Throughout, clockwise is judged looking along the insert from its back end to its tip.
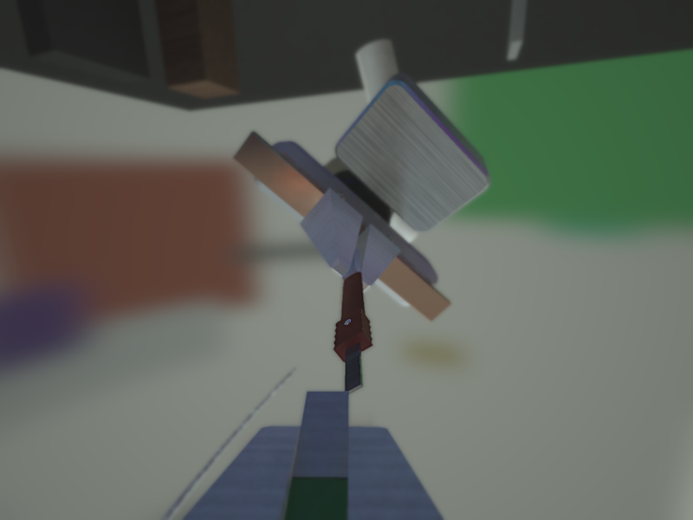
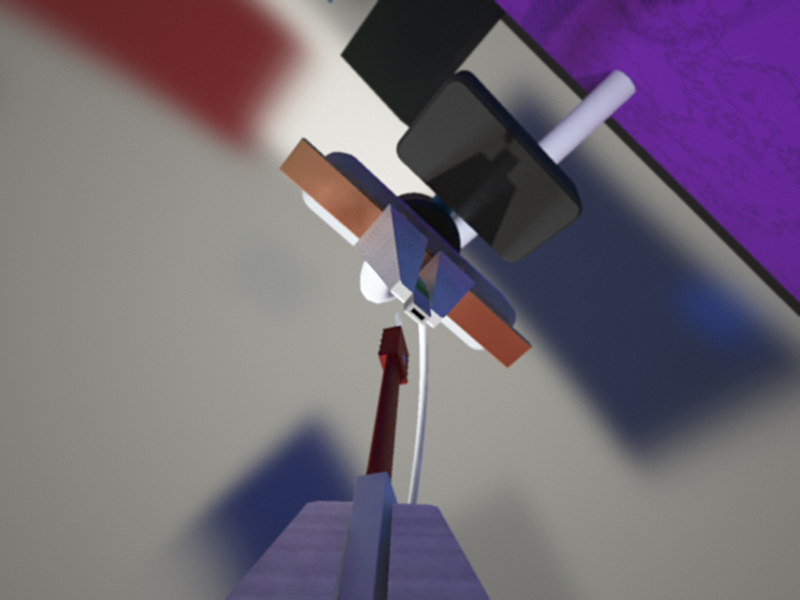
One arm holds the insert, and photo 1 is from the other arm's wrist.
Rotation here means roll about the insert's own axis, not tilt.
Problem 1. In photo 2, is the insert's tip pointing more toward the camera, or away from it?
Away
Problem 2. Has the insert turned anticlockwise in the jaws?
Yes
